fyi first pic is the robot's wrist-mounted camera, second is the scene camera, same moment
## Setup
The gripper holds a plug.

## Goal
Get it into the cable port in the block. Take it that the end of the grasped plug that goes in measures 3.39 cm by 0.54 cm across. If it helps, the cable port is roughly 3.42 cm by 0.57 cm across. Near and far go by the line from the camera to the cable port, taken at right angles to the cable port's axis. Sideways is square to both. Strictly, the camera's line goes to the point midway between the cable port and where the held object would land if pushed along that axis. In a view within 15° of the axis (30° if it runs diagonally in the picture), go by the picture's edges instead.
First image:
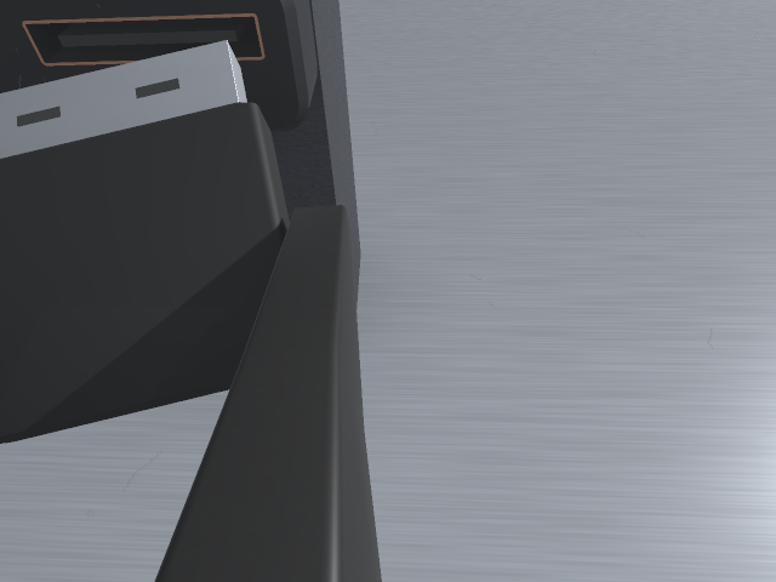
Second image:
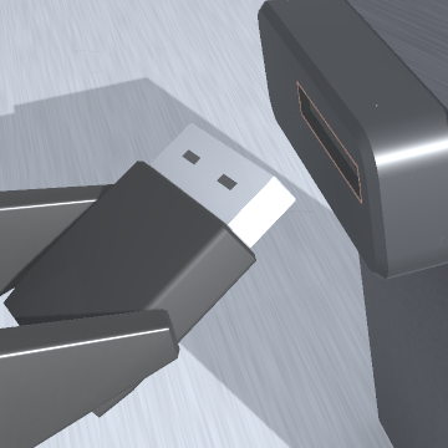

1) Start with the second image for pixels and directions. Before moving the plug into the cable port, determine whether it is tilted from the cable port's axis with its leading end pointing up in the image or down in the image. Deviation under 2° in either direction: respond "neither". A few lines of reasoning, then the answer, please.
Leading end at (240, 158)
30 mm back along its center line: (104, 298)
If it were straight, that would be at (48, 203)
The difference has a component of 106.2 px down in the image
At about 6.55 px/mm, that's 106.2 / 6.55 = 16.2 mm
Its rear end leans asin(16.2 / 30) = 33° that way, so its leading end points up in the image
Final answer: Up
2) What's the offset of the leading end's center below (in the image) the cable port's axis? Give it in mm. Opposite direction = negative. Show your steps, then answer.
Leading end at (240, 158), cable port at (327, 138)
Gap along the axis ≈ 14.3 mm
Pushed straight in, it lands at (327, 138)
Its miss has a component of 0.2 px up in the image
Scale that way ≈ 6.25 px/mm
Offset = 0.2 / 6.25 = 0.0 mm
Final answer: 0.0
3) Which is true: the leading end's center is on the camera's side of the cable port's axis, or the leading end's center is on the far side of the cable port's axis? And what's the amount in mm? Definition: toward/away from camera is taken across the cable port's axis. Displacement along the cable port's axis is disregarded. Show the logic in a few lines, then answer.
The second image: leading end at (240, 158), cable port at (327, 138)
The first image: leading end at (107, 83), cable port at (145, 40)
Let g be the gap along the axis, d the offset away from the second image's camera, and s the offset downward in the second image
s ≈ 0.0 mm
In the second image it looks 14.0 mm out along the axis: 0.98 g + 0.2 d = 14.0
In the first image it looks 7.5 mm out along the axis: 0.52 g + 0.84 d + 0.14 s = 7.5
Solving: g = 14.3 mm, d = 0.1 mm
Final answer: 0.1 mm to the far side
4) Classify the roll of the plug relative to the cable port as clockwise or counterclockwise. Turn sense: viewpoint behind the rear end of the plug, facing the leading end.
Counterclockwise
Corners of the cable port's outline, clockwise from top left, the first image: (24, 24), (254, 16), (262, 56), (44, 63)
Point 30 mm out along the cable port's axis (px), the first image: (49, 147)
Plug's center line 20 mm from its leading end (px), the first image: (123, 223)
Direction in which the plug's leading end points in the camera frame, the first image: [-0.23, -0.94, 0.24]
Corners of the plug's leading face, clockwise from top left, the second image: (190, 122), (274, 175), (296, 199), (211, 143)
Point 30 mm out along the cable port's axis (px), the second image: (141, 181)
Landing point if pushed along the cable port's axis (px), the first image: (145, 40)
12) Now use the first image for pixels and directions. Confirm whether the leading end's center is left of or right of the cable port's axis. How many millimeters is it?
0.0 mm
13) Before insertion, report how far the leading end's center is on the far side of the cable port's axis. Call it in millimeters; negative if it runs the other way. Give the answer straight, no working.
0.1
